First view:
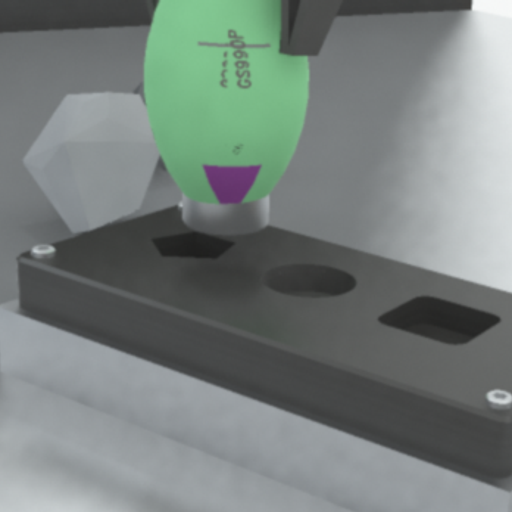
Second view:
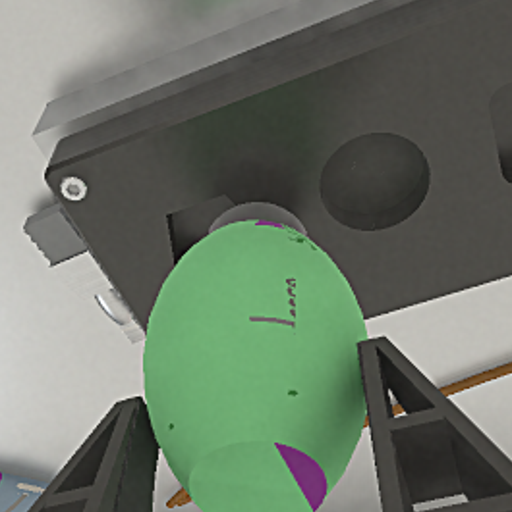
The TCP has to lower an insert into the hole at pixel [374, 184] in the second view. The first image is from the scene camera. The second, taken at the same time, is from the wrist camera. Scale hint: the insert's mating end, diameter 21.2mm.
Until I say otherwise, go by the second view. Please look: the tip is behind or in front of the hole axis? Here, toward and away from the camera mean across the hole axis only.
behind
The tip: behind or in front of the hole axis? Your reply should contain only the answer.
behind
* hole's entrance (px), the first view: (309, 280)
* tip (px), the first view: (225, 222)
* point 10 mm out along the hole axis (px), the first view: (311, 240)
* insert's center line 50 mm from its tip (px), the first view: (228, 15)
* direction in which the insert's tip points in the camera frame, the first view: [-0.07, 0.92, 0.39]
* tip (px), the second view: (257, 244)
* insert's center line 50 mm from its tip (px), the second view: (257, 424)
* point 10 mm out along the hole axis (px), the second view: (381, 209)
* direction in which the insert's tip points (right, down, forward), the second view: [-0.02, -0.65, 0.76]
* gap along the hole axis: 8.4 mm
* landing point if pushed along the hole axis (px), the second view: (256, 222)
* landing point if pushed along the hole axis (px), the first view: (225, 254)
